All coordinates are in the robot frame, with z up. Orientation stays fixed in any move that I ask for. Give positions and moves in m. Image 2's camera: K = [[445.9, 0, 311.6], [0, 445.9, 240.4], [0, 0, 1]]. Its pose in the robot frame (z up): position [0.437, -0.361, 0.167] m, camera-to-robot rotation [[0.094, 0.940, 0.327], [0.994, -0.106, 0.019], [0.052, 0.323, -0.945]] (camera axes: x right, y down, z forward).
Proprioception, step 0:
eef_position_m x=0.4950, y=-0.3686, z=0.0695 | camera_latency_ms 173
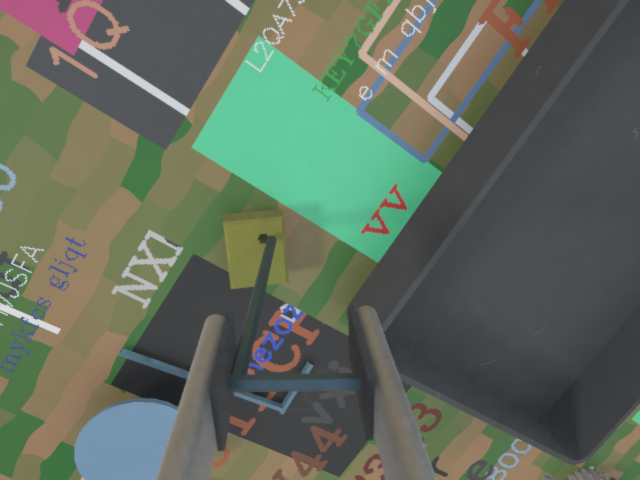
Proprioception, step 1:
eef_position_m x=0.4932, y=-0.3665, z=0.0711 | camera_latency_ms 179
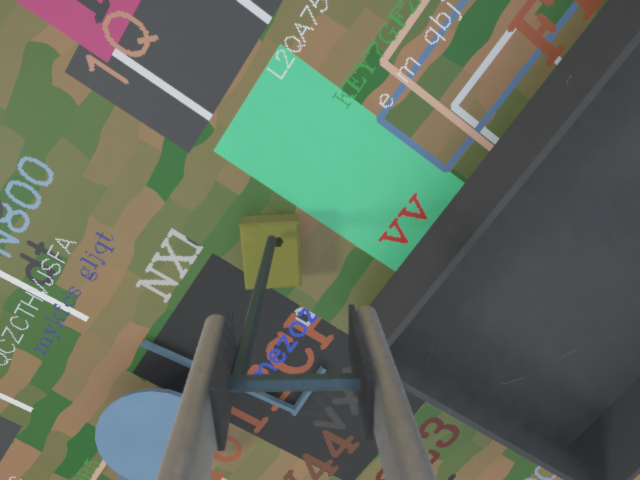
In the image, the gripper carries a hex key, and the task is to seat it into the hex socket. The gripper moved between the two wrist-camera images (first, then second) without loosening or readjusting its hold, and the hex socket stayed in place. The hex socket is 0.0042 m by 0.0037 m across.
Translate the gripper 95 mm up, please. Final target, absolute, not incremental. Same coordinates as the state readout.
x=0.4932, y=-0.3665, z=0.1661
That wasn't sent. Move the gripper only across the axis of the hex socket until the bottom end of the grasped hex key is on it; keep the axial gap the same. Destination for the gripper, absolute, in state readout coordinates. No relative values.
x=0.4957, y=-0.3647, z=0.0711
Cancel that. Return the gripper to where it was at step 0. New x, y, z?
x=0.4950, y=-0.3686, z=0.0695
